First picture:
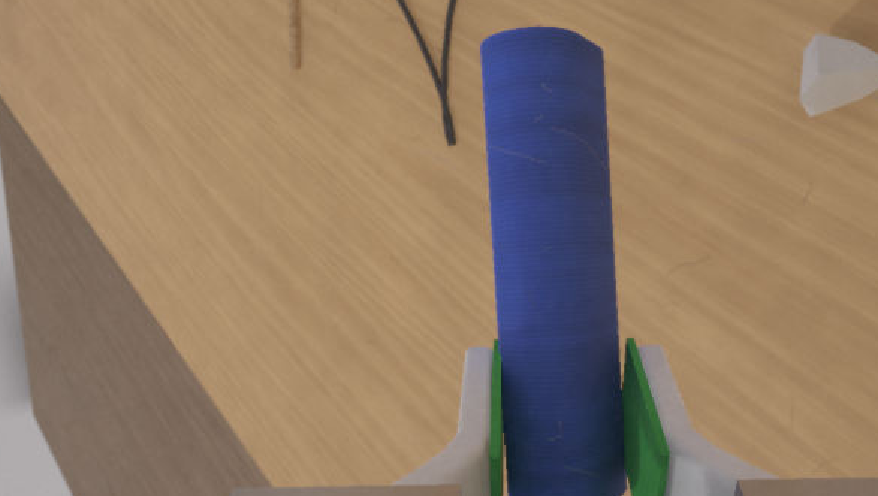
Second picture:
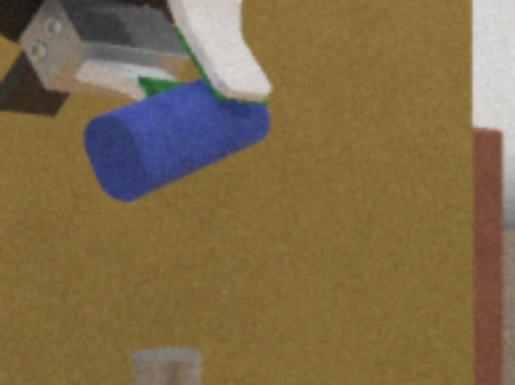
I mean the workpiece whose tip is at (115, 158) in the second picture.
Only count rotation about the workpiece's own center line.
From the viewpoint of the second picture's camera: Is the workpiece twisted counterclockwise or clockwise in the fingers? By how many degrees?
clockwise, 30 deg
